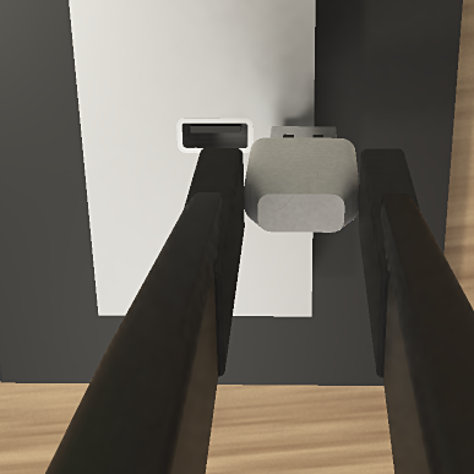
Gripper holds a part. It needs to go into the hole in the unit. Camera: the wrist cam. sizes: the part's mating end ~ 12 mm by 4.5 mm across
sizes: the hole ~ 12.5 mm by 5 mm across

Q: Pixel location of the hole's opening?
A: (215, 135)
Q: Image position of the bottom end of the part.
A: (303, 137)
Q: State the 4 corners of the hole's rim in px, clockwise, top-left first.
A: (181, 122), (247, 123), (248, 148), (182, 147)
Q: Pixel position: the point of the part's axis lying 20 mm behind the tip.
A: (302, 177)
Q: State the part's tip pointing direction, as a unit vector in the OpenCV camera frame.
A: [0.04, -0.41, 0.91]
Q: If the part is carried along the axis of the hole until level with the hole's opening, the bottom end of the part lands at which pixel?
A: (303, 130)
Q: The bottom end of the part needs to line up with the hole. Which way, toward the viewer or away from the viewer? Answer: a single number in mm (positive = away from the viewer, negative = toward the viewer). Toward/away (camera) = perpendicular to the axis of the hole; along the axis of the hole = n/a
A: 3.1
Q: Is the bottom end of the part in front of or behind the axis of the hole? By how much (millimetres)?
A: 3.1 mm in front
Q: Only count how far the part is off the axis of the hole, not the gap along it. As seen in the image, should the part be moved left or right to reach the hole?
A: Left
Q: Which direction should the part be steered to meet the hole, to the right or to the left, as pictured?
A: It should be steered to the left.
